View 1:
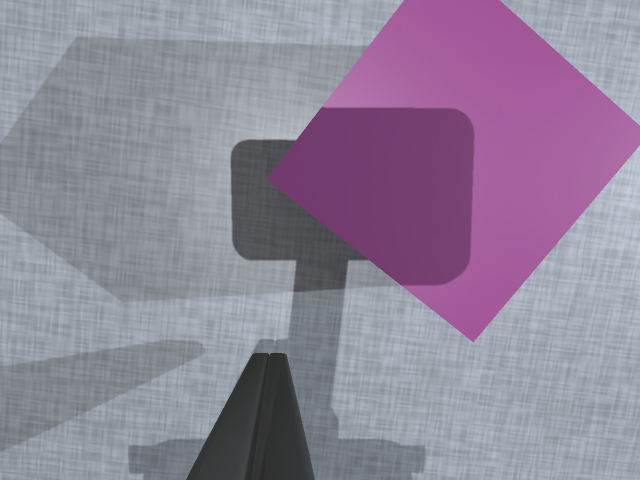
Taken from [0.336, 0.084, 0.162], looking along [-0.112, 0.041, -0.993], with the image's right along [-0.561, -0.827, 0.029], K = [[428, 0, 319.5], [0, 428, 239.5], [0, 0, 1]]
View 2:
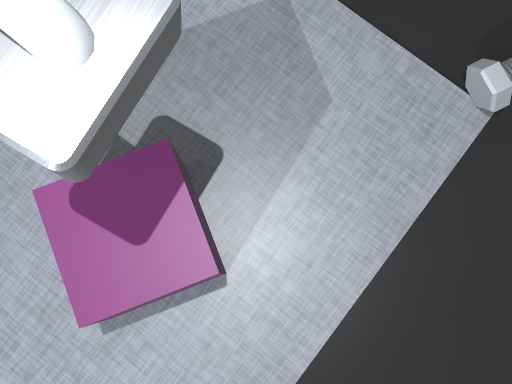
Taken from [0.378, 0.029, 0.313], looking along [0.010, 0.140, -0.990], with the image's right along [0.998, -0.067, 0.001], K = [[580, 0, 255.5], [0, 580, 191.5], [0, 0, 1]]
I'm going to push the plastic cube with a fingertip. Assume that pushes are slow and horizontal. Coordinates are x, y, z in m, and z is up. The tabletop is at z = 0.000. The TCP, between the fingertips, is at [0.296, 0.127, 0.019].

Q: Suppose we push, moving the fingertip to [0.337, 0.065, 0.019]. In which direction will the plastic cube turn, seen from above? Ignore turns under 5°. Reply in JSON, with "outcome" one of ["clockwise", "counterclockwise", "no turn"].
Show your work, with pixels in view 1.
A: The push goes from [269, 357] to [353, 157].
In view 1, it goes mostly up.
The center of mass is at [422, 164]. Projected to the push's height, it's at [412, 166].
The push's line passes left of the center of mass.
Pushing up, left of the center of mass, turns it clockwise.
Answer: {"outcome": "clockwise"}
